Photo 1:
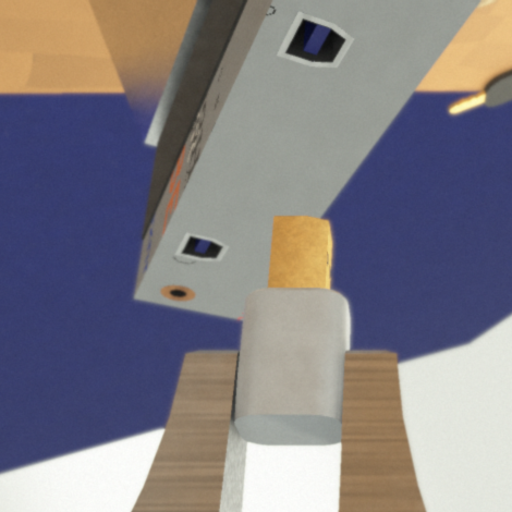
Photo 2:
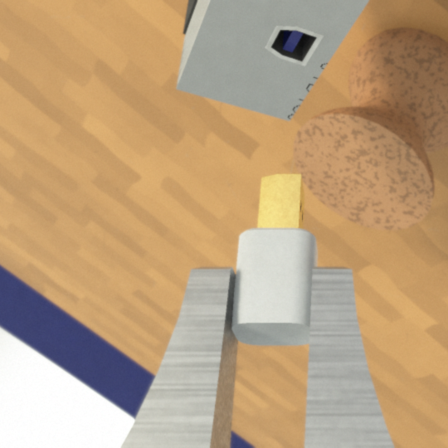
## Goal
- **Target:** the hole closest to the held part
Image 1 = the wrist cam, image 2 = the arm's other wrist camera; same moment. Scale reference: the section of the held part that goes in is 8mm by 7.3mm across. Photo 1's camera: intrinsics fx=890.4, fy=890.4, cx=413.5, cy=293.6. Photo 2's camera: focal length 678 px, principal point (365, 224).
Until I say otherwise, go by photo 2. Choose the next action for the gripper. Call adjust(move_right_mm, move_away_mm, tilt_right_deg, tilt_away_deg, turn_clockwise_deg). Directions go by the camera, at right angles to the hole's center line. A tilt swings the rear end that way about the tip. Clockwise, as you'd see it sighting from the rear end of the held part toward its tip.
adjust(0.0, 0.0, 0, 0, 26)
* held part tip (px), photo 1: (304, 230)
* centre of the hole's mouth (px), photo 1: (316, 43)
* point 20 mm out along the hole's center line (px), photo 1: (309, 147)
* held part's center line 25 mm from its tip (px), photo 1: (292, 400)
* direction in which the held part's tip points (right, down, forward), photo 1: [0.00, -0.89, 0.47]
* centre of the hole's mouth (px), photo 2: (292, 44)
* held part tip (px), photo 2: (283, 184)
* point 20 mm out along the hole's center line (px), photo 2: (287, 121)
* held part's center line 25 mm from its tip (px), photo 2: (275, 311)
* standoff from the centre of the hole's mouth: 34.2 mm
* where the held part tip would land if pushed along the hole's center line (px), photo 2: (292, 44)
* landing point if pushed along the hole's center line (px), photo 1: (316, 43)
